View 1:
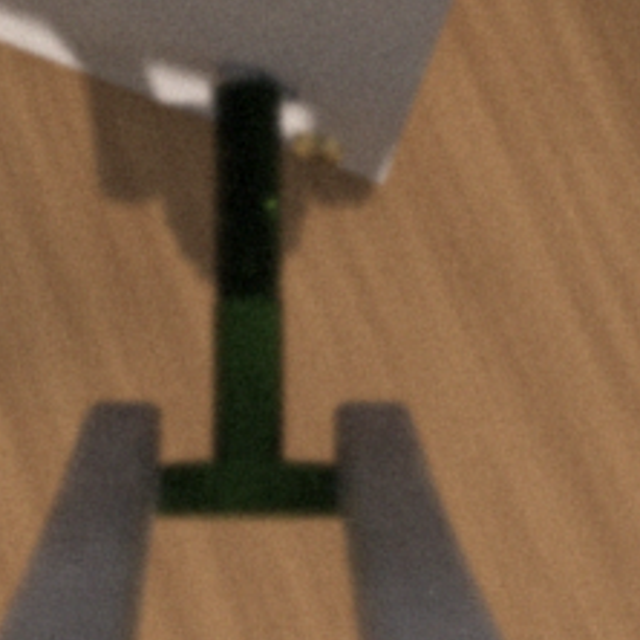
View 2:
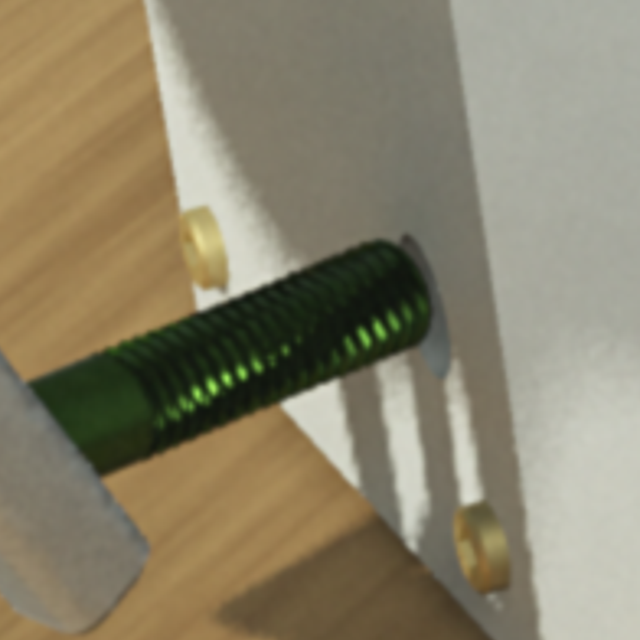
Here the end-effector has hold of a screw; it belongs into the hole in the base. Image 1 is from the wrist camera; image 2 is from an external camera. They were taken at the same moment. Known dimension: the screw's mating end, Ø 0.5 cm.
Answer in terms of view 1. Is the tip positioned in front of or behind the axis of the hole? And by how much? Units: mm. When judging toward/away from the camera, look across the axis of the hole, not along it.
In front, 0.8 mm
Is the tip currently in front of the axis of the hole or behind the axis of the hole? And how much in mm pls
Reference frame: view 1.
In front, 0.8 mm
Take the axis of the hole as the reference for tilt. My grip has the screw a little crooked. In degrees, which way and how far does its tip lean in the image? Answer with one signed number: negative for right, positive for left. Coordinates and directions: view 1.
21°
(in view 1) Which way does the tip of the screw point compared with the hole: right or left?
Left
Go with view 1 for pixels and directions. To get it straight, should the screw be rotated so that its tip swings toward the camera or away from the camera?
Toward the camera
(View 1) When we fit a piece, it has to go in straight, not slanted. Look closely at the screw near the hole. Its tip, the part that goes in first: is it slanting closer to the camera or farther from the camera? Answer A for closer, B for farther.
B
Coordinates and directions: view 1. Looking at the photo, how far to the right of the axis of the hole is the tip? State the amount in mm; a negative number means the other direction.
-0.4
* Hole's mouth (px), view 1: (257, 81)
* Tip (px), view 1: (248, 89)
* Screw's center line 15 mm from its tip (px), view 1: (248, 303)
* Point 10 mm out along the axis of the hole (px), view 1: (205, 212)
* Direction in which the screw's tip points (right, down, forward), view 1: [0.00, -0.97, 0.24]
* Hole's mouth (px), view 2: (424, 306)
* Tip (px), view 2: (397, 291)
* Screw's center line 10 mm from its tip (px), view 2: (212, 368)
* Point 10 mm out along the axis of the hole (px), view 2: (199, 366)
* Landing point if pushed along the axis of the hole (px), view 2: (418, 286)
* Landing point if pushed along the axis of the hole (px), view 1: (253, 76)
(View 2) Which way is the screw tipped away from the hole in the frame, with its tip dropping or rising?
rising
